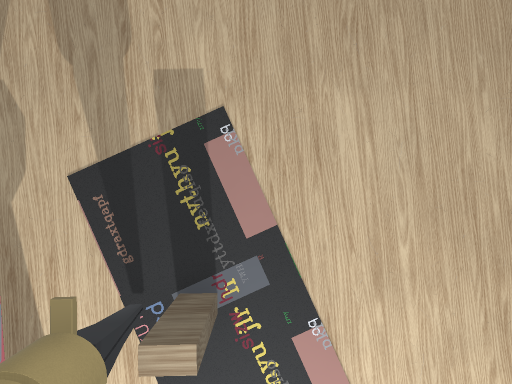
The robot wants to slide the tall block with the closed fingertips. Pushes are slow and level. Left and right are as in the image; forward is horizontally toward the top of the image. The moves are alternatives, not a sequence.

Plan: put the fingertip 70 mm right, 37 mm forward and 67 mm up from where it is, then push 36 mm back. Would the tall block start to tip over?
Yes.

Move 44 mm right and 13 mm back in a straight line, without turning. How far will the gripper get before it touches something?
About 29 mm

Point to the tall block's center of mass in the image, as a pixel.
[186, 325]

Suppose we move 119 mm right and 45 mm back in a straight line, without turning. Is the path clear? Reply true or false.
false
